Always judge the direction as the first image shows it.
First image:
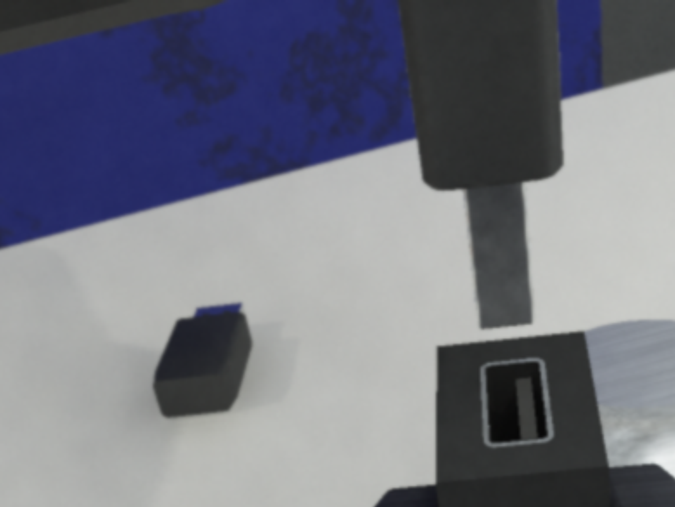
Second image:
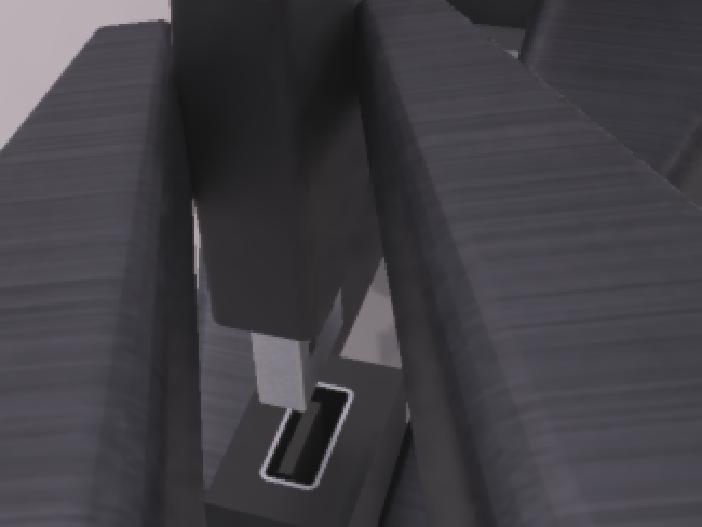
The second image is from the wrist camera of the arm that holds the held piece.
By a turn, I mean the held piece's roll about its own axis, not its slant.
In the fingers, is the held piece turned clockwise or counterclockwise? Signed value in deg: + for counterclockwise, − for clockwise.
-23
